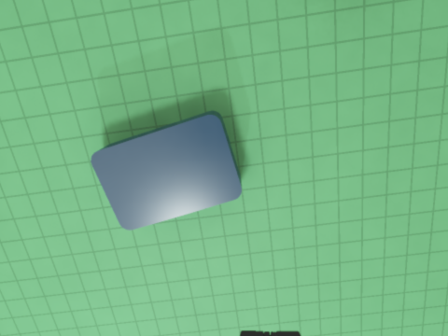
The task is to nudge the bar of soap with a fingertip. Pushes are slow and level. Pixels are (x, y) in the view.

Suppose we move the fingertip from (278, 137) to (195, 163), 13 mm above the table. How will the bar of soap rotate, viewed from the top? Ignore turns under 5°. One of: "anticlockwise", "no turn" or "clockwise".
no turn
